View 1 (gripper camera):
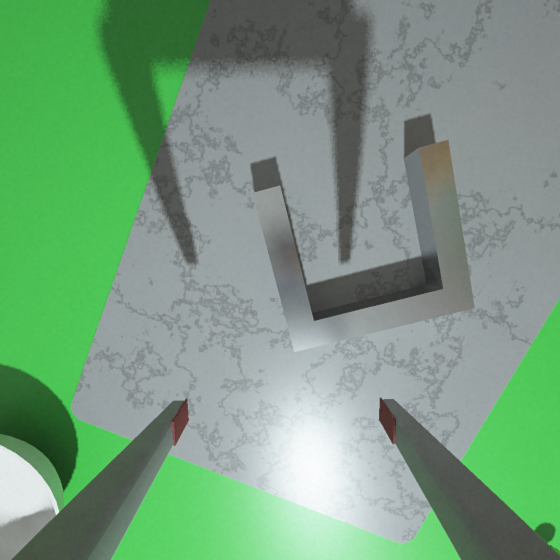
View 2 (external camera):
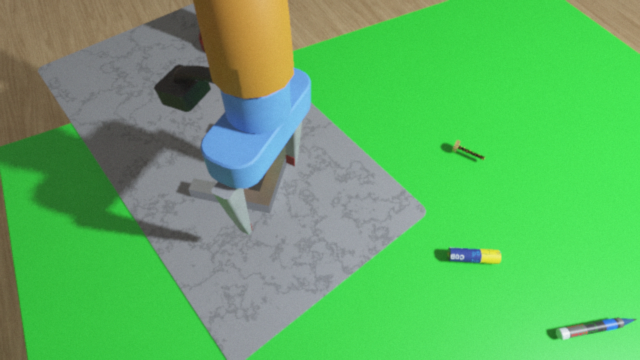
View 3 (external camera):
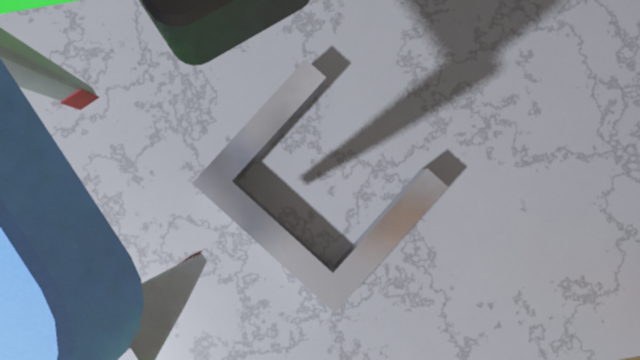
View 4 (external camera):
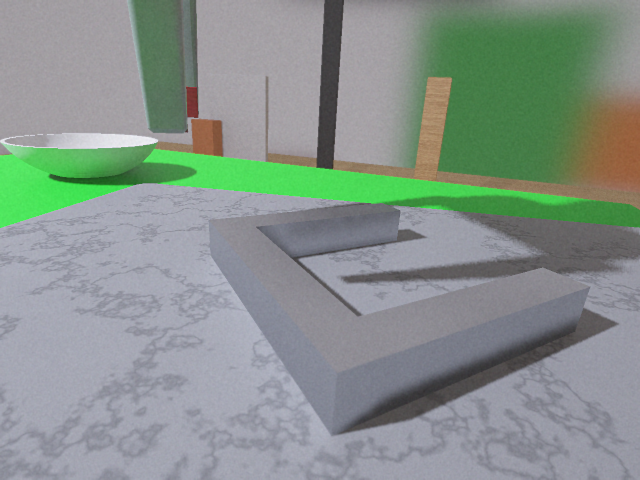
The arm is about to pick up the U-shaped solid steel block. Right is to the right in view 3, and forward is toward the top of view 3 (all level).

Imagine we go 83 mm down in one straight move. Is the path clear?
No.
